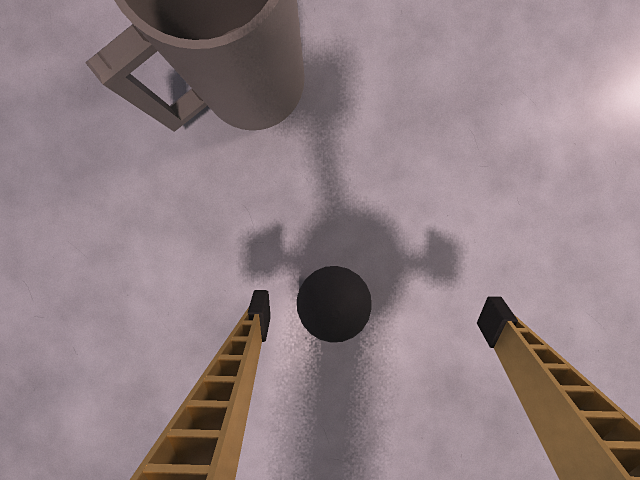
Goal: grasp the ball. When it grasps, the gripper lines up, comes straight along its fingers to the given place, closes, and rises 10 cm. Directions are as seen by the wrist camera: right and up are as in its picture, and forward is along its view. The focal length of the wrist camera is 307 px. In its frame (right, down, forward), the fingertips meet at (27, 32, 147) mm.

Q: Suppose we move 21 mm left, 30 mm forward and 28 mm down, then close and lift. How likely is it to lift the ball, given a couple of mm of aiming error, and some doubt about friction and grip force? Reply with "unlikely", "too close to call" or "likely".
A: unlikely

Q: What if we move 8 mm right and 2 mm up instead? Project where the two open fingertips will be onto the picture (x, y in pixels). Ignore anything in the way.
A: (287, 299) and (498, 305)

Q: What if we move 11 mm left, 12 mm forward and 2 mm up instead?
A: (252, 296) and (448, 301)
